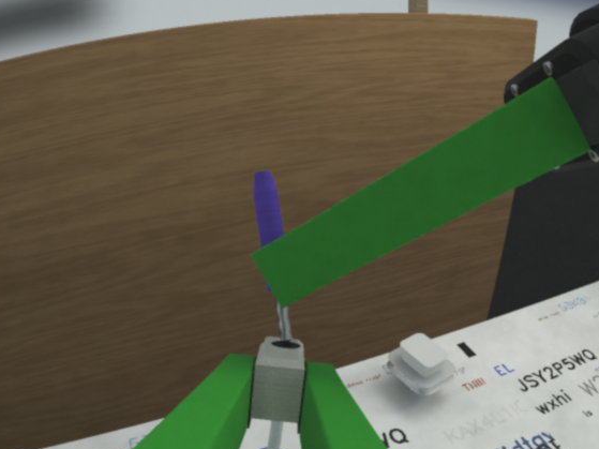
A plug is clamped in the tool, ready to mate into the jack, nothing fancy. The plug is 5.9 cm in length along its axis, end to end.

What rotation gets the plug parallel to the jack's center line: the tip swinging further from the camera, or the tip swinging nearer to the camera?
further
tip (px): (286, 341)
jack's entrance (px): (285, 344)
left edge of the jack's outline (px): (279, 344)
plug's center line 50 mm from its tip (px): (266, 198)
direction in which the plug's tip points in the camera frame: [0.14, 0.99, 0.04]

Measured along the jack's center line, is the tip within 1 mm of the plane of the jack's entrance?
yes
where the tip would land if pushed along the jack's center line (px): (286, 342)
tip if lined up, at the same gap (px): (286, 343)
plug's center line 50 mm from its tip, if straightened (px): (301, 196)
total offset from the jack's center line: 2.9 mm
